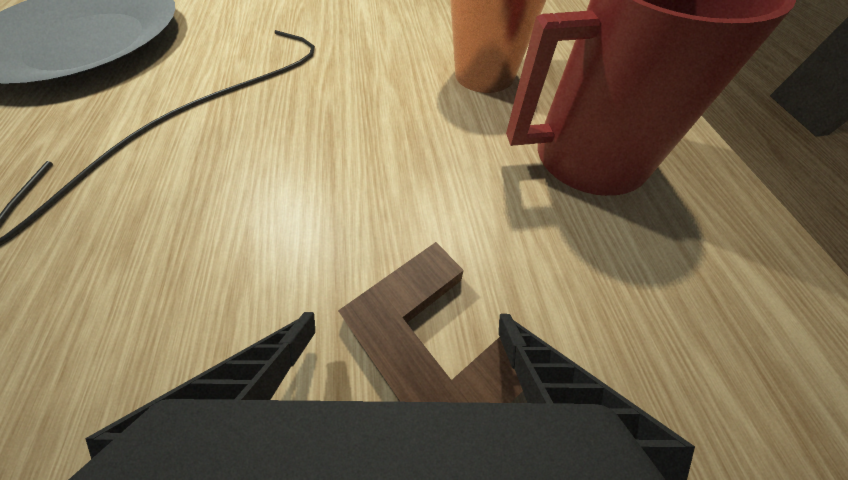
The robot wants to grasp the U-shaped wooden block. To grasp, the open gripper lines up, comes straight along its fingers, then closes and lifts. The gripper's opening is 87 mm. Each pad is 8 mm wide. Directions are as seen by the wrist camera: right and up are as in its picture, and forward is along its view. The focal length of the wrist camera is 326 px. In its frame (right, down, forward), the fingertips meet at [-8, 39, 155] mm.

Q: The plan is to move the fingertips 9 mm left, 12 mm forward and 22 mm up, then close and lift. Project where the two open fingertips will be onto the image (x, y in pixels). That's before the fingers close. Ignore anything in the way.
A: [305, 273] and [474, 274]

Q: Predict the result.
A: The fingers miss it, and close on air.

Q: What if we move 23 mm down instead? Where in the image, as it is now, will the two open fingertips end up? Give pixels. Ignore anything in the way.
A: [315, 370] and [498, 372]

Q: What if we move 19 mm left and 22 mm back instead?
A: [249, 336] and [463, 338]

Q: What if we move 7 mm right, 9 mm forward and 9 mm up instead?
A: [335, 299] and [509, 300]
